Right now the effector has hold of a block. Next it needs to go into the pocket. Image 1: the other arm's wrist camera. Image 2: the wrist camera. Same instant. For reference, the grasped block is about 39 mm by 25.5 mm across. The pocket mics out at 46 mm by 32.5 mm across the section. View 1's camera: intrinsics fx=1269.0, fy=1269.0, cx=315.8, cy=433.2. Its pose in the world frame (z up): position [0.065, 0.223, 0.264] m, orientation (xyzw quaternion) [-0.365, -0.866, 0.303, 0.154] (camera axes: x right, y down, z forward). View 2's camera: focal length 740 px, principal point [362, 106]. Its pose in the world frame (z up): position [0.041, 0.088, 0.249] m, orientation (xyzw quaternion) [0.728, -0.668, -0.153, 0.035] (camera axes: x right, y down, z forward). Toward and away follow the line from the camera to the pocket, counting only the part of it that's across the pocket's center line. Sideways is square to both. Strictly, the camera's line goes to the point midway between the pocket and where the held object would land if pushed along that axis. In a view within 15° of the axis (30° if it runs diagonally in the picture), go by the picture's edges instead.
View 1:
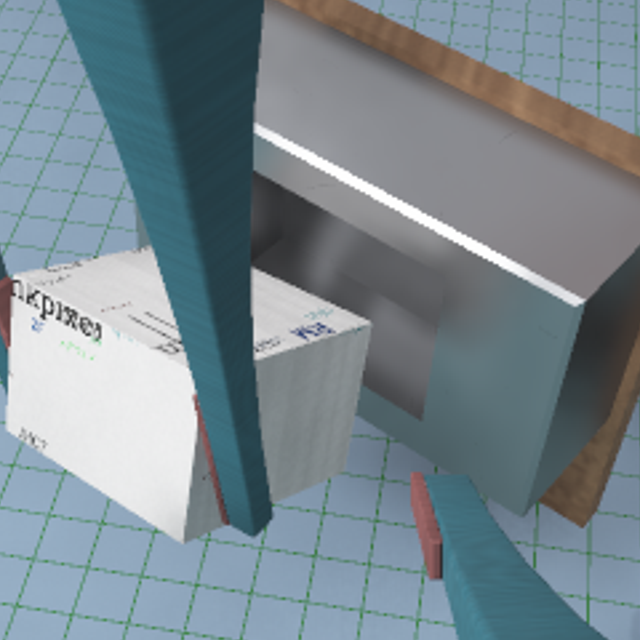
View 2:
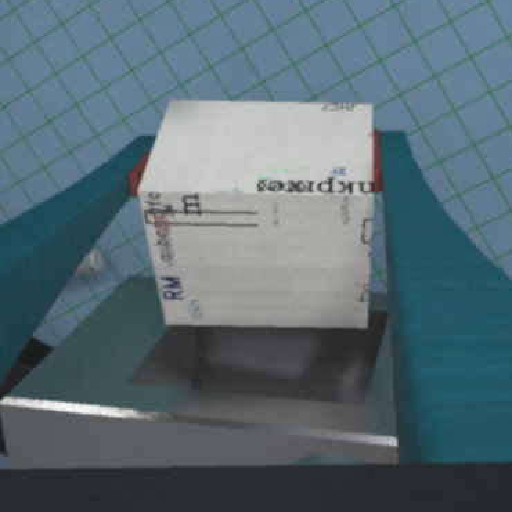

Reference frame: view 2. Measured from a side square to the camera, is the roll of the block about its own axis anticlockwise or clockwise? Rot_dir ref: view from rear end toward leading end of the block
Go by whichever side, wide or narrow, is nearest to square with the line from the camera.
clockwise
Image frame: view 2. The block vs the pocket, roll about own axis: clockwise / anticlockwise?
anticlockwise
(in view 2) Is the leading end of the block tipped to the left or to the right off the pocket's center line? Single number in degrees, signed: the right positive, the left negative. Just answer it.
1
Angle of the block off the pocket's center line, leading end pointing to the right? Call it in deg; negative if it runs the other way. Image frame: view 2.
1
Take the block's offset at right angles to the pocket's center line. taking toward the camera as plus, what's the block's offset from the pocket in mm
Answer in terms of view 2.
-5.1 mm
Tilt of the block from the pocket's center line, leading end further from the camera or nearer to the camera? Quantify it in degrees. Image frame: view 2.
22° further
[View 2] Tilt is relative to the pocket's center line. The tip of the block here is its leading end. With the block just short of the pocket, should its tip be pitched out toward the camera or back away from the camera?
Out toward the camera
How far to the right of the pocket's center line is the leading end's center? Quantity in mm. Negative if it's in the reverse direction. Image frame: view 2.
2.0
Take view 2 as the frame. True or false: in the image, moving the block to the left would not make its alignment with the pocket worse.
True
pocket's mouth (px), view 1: [317, 286]
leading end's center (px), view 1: [264, 352]
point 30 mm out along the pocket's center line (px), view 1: [193, 391]
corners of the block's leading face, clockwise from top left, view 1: [188, 238], [372, 322], [344, 472], [173, 377]
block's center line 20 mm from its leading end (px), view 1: [174, 381]
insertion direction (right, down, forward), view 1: [0.62, -0.58, 0.52]
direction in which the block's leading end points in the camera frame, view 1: [0.65, -0.26, 0.72]
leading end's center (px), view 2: [273, 275]
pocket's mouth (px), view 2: [267, 344]
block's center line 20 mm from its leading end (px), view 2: [268, 205]
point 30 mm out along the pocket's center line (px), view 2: [259, 208]
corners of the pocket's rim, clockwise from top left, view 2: [192, 297], [389, 311], [364, 406], [125, 382]
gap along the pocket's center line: 12.9 mm
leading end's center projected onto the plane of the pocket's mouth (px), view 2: [276, 330]
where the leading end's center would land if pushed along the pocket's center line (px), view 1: [314, 309]
